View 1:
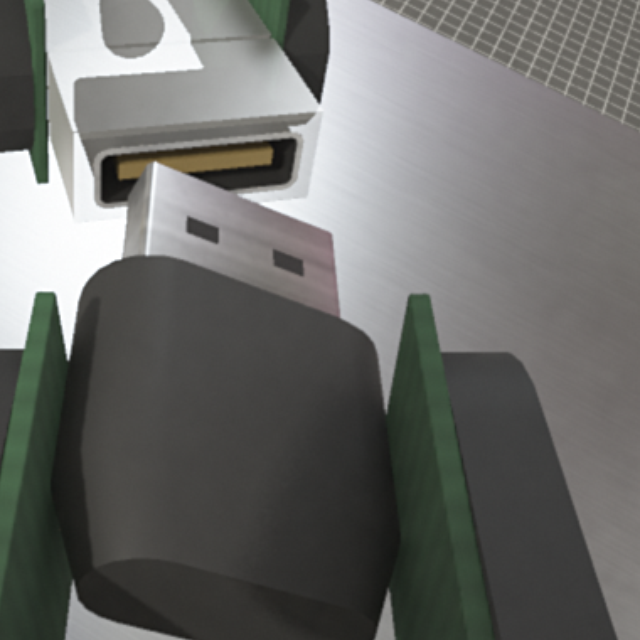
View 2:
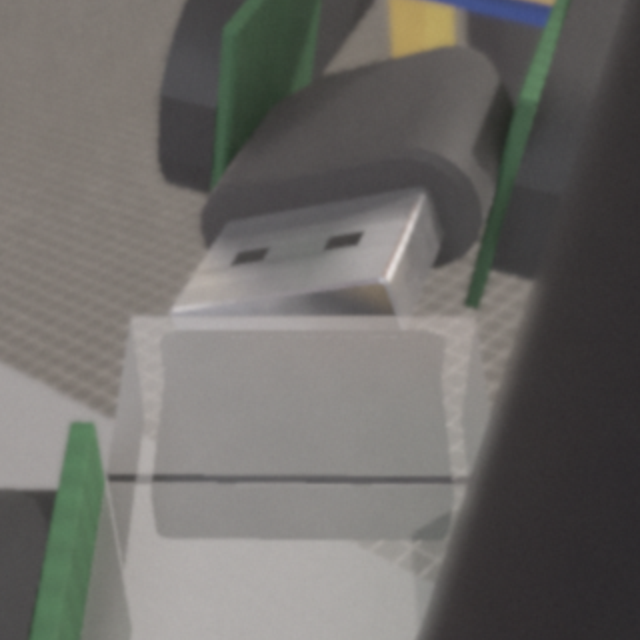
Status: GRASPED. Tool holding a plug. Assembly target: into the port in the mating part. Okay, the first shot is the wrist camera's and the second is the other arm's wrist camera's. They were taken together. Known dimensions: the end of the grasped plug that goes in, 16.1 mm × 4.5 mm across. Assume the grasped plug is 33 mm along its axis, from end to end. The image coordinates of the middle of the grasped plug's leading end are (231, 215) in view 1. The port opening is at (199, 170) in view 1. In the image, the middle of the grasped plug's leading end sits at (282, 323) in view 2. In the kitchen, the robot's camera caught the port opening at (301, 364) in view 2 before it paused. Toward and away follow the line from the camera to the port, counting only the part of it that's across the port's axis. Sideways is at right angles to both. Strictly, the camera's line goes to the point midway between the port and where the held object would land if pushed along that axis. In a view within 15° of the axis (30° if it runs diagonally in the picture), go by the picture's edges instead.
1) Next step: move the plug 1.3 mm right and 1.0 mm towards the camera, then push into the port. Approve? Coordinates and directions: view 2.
No. Tilt the plug's back end 17° left and 5° towards the camera, pivoting on its tip. Twist it 21° counterclockwise, as seen from its back end. Then make that move, and slide it straight in.
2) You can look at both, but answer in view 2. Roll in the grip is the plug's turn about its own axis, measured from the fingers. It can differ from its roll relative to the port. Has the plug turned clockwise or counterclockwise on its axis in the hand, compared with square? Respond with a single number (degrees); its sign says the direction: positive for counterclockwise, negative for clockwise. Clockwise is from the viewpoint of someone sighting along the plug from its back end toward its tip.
-28
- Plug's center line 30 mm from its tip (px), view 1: (230, 571)
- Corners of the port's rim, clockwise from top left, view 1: (100, 155), (298, 136), (290, 183), (99, 204)
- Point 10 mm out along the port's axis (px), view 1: (236, 248)
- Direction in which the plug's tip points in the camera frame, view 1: [0.02, -0.70, 0.71]
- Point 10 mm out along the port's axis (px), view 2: (302, 262)
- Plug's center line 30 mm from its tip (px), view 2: (392, 115)
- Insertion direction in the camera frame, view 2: [-0.04, 0.72, -0.70]
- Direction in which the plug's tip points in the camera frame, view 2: [-0.33, 0.63, -0.71]
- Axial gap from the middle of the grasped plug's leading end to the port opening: 5.0 mm
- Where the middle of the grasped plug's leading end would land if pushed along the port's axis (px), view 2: (281, 376)
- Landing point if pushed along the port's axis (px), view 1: (214, 178)
